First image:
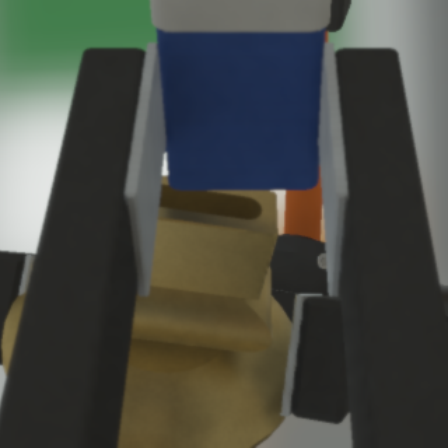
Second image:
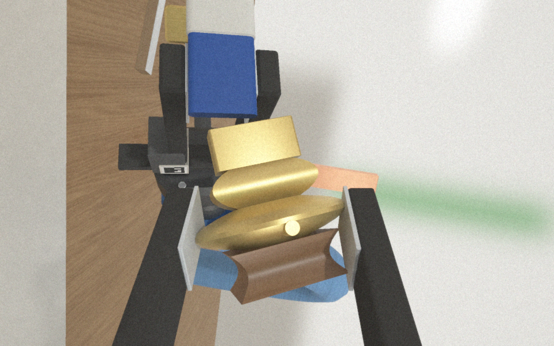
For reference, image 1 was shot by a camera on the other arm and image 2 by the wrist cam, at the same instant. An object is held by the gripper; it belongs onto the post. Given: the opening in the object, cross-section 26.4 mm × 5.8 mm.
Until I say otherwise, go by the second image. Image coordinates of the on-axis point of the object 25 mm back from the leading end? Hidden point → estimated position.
(264, 189)

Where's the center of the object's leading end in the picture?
(248, 126)

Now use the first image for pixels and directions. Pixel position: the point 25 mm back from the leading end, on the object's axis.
(165, 300)

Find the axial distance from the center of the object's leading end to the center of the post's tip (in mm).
4

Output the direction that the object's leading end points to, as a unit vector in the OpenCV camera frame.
[0.20, -0.84, -0.51]

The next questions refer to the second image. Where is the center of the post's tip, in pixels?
(223, 115)

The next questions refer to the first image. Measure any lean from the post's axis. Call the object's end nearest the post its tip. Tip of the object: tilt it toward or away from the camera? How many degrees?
Toward, 2°

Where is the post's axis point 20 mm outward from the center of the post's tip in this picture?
(244, 261)

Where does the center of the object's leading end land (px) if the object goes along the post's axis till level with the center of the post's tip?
(185, 184)

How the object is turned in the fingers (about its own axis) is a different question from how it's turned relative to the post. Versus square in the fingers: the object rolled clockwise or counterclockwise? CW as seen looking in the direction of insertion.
clockwise

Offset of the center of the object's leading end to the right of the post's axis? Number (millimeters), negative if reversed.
-10

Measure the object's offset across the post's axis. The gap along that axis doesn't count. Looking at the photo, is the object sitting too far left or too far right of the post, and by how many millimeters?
Too far left, 10 mm

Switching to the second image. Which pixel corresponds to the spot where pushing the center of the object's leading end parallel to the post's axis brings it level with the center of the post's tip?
(248, 117)

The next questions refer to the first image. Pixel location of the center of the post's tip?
(243, 179)

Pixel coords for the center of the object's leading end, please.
(186, 199)

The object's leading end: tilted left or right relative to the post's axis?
right

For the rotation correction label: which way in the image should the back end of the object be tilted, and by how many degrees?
Right, 12°

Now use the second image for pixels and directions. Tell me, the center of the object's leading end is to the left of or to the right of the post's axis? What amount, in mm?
9 mm right
